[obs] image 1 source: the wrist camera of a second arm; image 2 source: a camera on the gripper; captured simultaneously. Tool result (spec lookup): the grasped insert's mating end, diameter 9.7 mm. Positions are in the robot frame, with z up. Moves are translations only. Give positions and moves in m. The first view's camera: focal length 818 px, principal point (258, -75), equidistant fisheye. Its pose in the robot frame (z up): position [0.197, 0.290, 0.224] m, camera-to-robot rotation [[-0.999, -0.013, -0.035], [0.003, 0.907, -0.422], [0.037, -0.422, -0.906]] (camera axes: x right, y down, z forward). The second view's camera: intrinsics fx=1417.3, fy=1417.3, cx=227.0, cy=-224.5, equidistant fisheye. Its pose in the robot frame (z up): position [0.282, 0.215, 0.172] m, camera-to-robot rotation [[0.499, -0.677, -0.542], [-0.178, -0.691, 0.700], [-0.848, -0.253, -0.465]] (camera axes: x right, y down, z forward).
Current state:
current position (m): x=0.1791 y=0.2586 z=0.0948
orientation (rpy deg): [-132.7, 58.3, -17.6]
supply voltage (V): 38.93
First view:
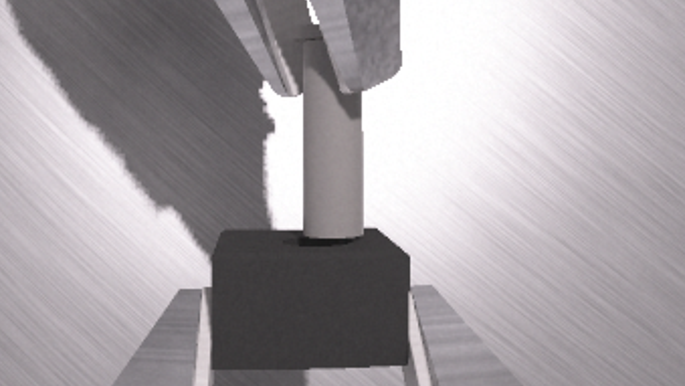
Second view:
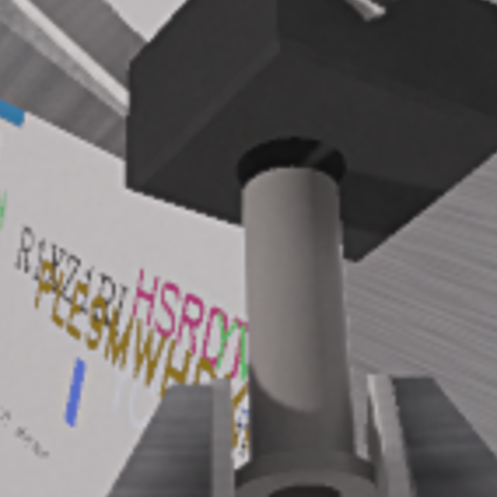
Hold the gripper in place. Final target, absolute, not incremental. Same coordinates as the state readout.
x=0.1791 y=0.2586 z=0.0948
